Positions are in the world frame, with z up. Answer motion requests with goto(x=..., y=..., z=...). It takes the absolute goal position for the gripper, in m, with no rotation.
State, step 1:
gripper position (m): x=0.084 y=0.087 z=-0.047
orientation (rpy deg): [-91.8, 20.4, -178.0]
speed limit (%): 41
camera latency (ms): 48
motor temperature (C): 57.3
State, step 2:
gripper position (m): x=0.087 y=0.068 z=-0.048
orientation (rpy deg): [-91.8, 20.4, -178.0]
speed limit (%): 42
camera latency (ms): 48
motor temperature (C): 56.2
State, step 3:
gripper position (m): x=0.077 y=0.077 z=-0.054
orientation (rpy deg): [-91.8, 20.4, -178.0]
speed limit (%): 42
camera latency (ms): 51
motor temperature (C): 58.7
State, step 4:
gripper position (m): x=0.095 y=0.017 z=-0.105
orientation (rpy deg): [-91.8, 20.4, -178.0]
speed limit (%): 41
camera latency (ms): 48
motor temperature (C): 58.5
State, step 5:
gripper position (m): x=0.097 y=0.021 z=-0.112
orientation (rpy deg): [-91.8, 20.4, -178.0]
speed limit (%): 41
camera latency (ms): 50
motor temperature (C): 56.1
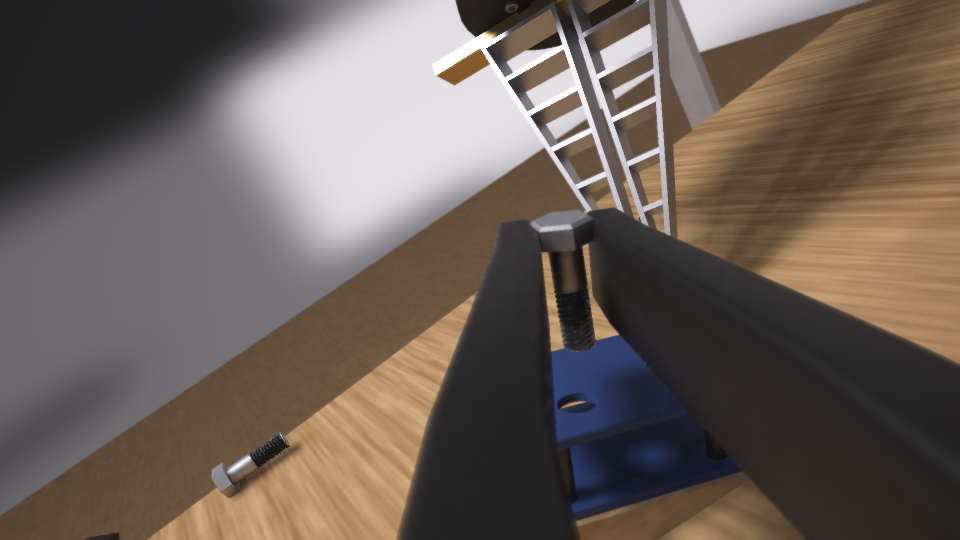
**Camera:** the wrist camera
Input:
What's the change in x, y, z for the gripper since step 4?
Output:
x=0.002 y=0.004 z=-0.007
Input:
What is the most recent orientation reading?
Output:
[-91.8, 20.4, -178.0]
